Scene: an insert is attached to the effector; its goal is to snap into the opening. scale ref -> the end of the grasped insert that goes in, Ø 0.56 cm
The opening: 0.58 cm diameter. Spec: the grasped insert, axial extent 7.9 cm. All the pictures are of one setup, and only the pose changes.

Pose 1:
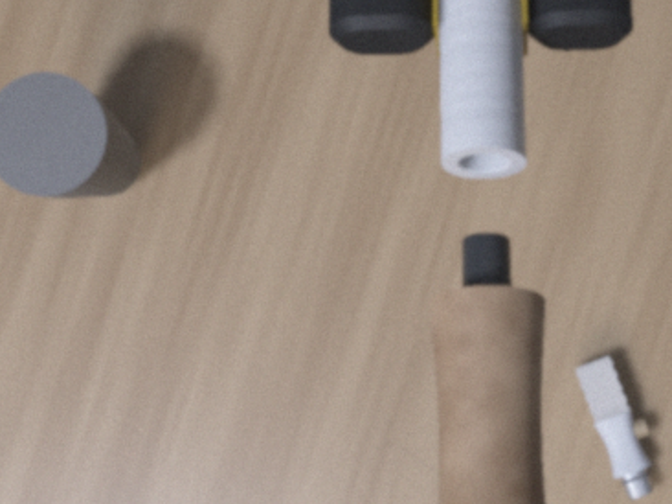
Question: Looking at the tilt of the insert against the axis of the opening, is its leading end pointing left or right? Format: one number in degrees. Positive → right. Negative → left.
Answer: 0
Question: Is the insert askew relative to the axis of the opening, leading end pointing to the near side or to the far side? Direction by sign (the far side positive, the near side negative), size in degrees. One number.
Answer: 0
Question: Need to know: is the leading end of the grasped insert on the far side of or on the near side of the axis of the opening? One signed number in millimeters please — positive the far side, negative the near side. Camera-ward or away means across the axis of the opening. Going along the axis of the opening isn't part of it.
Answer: 0
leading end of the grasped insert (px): [486, 239]
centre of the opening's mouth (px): [484, 163]
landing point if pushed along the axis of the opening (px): [484, 163]
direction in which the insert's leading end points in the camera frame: [-0.03, -0.96, 0.26]

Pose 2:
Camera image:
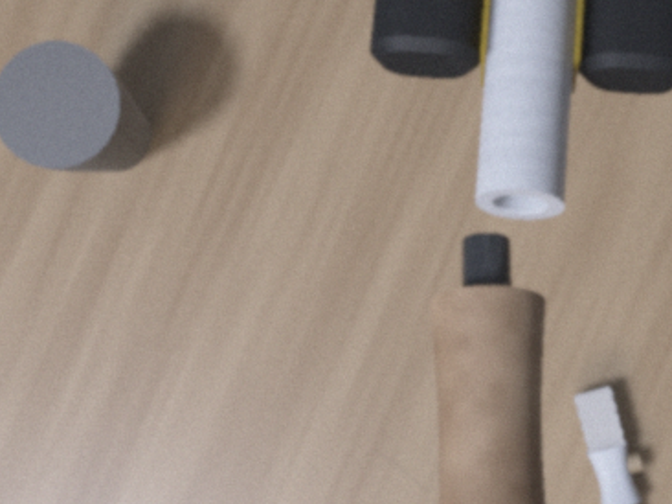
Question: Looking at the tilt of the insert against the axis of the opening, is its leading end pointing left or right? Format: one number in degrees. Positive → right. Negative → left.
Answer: -5
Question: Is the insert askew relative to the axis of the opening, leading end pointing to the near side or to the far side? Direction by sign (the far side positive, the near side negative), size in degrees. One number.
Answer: 0
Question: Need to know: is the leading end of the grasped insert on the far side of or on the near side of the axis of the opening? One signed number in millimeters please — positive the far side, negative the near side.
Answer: 7
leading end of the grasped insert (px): [486, 239]
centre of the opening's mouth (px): [520, 204]
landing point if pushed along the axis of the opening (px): [487, 222]
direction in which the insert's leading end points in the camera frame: [-0.03, -0.96, 0.26]

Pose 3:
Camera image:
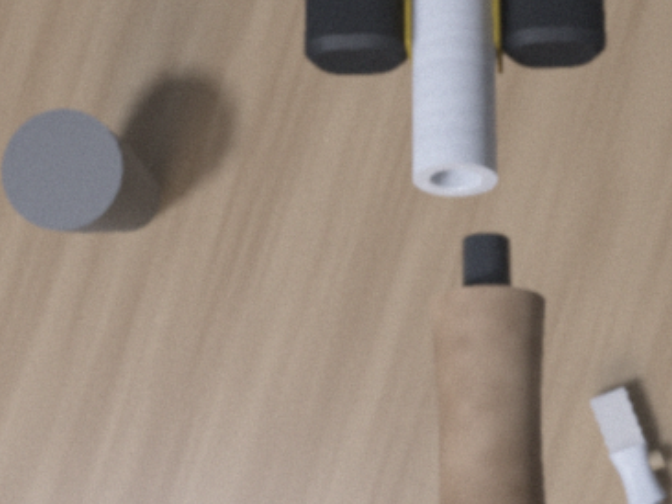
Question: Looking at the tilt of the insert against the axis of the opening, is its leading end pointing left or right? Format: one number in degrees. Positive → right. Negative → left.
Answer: 0
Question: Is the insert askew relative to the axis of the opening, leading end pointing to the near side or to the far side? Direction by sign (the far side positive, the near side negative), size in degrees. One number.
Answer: -2
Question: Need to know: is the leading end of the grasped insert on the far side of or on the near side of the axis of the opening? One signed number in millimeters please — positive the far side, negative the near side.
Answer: -1
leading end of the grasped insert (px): [486, 239]
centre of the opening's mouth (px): [455, 179]
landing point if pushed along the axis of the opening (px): [485, 177]
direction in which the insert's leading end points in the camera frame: [-0.03, -0.96, 0.26]

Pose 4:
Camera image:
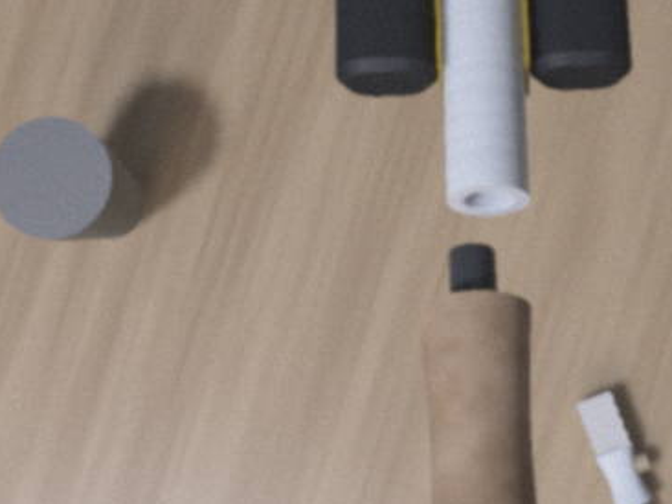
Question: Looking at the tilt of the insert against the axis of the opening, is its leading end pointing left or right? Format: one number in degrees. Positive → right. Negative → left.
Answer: -1
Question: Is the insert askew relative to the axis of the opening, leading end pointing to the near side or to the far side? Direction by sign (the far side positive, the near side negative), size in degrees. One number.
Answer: 3
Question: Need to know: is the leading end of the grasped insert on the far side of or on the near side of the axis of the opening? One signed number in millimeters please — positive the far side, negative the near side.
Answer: 0
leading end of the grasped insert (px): [471, 251]
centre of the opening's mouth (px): [488, 201]
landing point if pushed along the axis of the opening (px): [470, 200]
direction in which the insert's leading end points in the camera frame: [-0.06, -0.94, 0.33]

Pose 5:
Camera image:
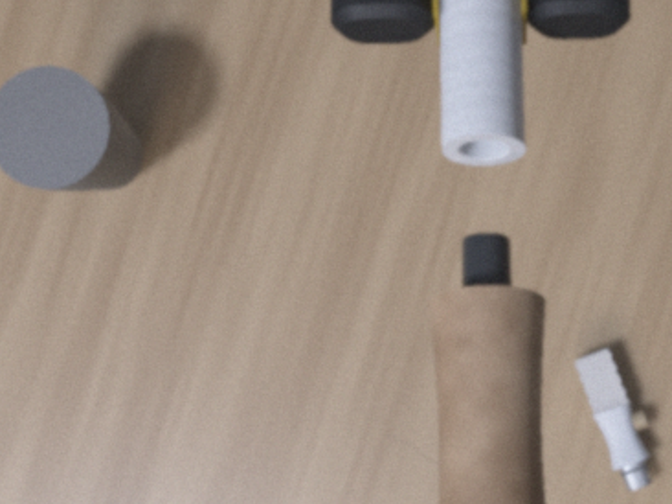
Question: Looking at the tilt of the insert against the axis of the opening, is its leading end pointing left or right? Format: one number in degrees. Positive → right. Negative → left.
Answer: 0
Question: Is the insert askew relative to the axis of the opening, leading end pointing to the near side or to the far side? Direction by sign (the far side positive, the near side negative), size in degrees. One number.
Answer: 0
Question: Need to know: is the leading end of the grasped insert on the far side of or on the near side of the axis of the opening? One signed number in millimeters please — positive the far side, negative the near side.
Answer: -2
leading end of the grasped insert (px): [486, 239]
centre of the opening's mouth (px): [484, 150]
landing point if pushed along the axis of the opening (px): [483, 144]
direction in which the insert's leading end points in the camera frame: [-0.03, -0.96, 0.26]

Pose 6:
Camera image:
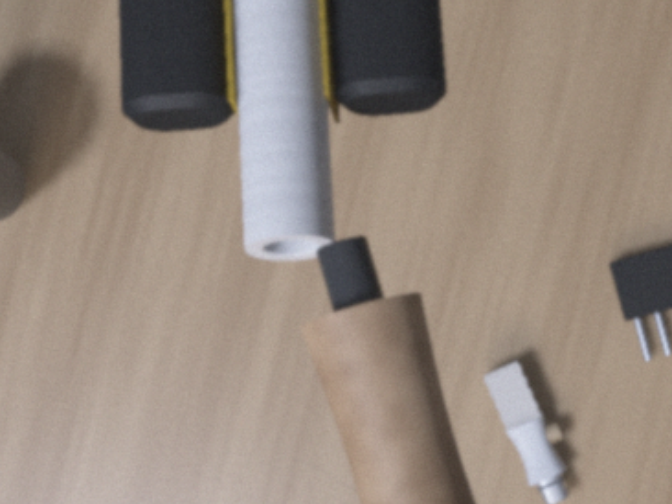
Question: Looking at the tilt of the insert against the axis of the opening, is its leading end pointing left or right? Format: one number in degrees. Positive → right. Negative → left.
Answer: -13
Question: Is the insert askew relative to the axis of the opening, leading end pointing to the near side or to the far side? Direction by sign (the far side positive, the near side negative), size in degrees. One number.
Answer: -8
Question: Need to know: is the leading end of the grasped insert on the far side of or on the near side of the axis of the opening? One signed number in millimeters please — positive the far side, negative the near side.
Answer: -6
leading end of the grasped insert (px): [340, 243]
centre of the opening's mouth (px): [290, 248]
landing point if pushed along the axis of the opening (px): [340, 229]
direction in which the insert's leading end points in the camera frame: [-0.29, -0.96, 0.04]

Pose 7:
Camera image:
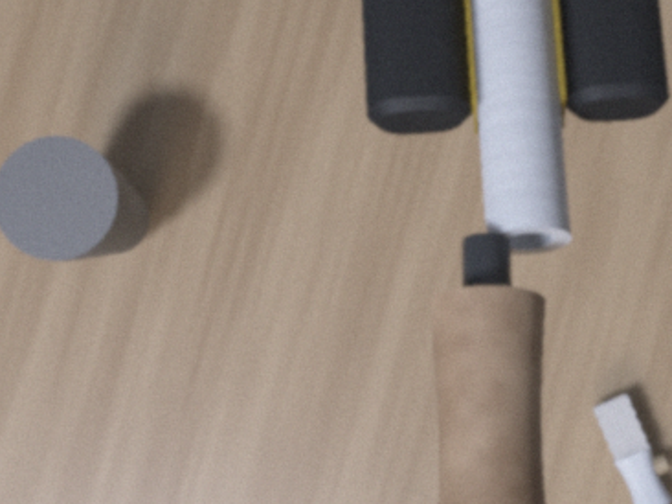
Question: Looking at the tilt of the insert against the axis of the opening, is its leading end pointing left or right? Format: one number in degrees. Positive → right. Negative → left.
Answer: 2
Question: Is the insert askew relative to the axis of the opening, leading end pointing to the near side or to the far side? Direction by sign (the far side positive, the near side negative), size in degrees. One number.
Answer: 0
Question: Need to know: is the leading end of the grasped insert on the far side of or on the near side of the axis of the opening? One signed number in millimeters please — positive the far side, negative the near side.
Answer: -2
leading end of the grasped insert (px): [486, 239]
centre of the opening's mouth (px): [529, 241]
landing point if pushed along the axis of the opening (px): [485, 237]
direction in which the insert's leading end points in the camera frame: [-0.03, -0.96, 0.26]

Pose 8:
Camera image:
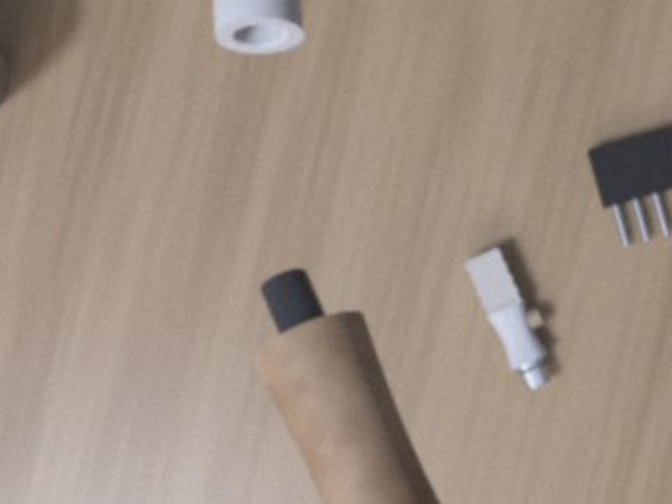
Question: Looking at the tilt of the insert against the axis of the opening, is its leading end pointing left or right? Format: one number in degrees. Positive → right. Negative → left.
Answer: -19
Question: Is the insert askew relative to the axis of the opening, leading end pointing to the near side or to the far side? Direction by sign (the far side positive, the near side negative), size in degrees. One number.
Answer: 5
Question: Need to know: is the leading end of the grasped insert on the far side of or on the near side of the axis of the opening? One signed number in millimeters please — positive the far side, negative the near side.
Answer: 4
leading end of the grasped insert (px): [283, 279]
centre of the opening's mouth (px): [260, 36]
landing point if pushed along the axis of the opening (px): [268, 49]
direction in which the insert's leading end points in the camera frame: [-0.42, -0.88, 0.20]
